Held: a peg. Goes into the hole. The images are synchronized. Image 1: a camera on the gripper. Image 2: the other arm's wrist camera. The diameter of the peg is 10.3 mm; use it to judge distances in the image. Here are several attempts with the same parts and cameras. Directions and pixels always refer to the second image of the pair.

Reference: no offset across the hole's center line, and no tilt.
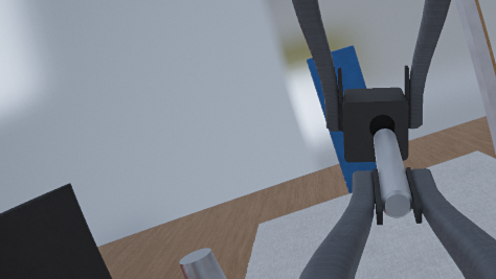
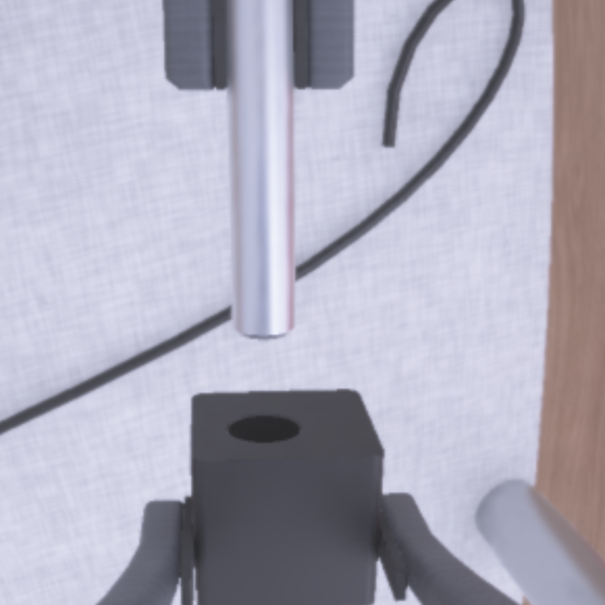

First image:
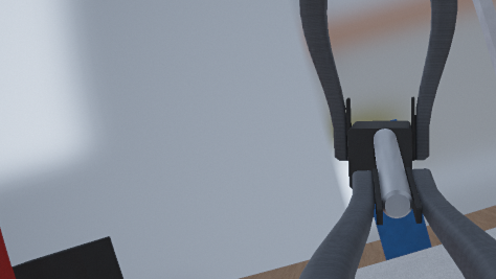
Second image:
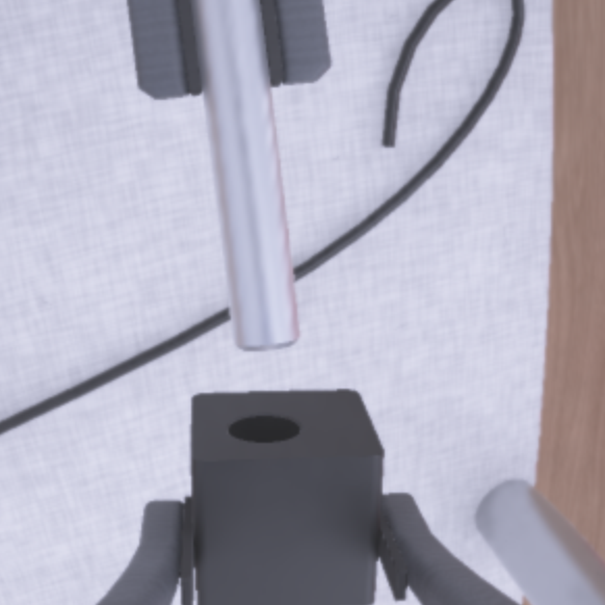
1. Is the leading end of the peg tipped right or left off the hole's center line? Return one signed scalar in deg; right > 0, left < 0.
6
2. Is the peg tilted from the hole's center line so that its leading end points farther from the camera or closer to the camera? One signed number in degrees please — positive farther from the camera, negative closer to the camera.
-9
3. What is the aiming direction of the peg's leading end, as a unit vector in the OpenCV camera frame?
[0.12, 0.94, 0.31]

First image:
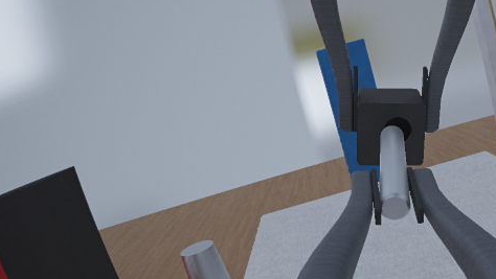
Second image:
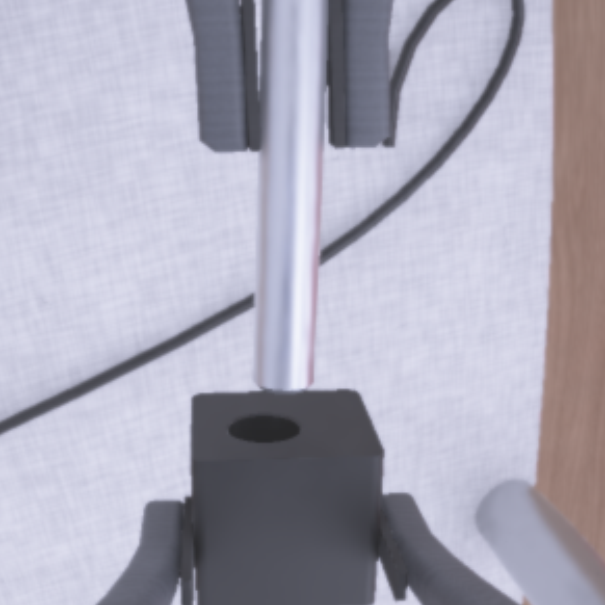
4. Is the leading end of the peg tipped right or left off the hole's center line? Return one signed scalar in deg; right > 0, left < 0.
-2
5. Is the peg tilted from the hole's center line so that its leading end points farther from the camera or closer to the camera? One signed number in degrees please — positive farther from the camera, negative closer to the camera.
-1
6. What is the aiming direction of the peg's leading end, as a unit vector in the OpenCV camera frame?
[-0.02, 0.90, 0.44]

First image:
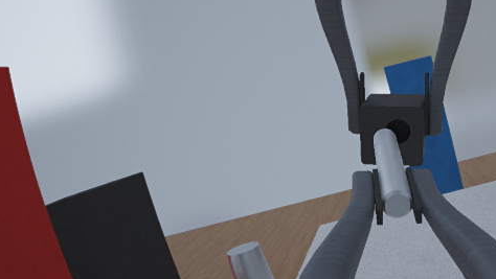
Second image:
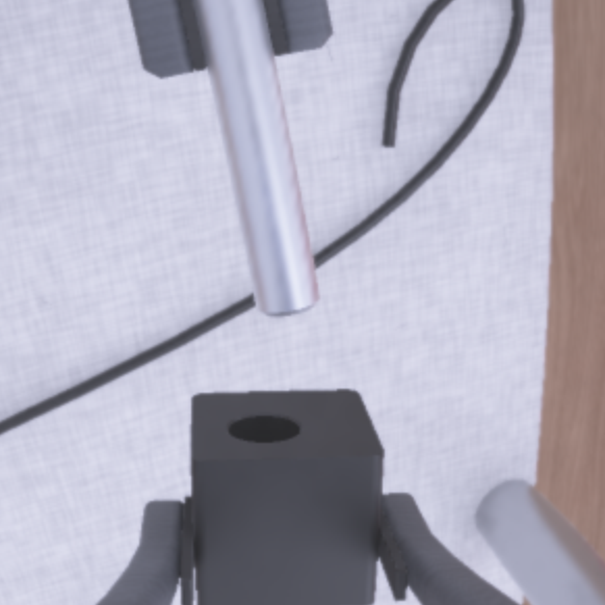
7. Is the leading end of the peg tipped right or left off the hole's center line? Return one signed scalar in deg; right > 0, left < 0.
10
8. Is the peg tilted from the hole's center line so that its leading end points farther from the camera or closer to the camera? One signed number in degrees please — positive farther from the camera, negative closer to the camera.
-1
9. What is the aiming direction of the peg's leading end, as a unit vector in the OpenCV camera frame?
[0.20, 0.88, 0.44]
